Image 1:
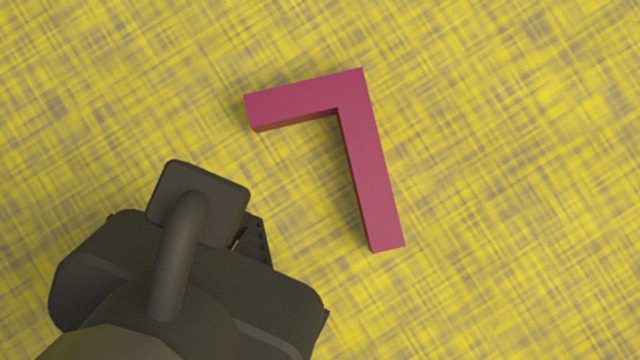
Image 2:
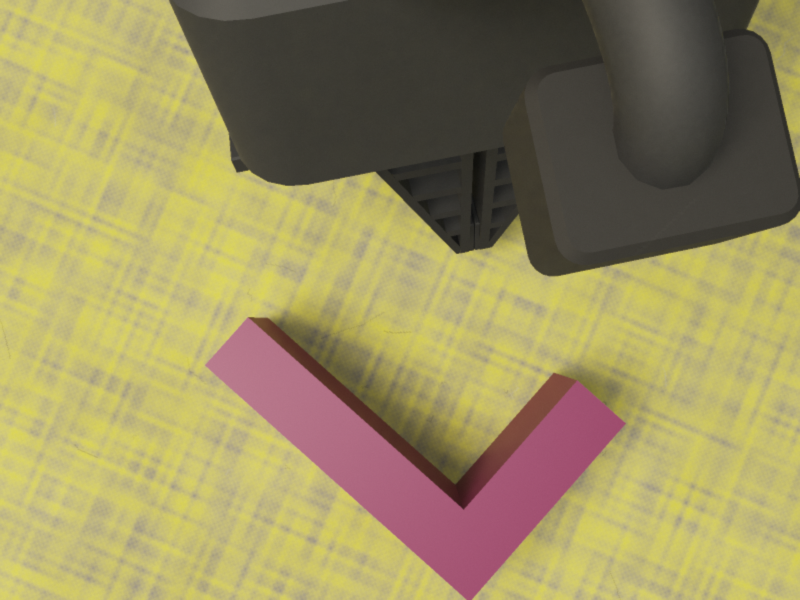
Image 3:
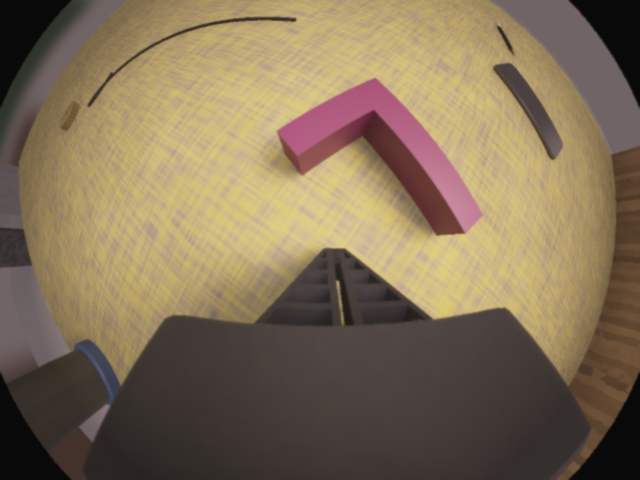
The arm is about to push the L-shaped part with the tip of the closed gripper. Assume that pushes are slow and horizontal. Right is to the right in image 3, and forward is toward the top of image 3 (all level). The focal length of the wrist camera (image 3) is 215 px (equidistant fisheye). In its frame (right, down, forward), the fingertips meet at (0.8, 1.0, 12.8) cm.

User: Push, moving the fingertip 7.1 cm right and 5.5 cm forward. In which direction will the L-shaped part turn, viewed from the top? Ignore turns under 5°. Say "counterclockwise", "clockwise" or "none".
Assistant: counterclockwise

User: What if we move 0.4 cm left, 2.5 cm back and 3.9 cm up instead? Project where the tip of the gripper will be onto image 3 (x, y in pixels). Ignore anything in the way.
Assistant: (330, 318)

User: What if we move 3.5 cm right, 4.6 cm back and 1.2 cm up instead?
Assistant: (392, 333)

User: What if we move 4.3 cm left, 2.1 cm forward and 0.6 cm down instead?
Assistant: (265, 223)
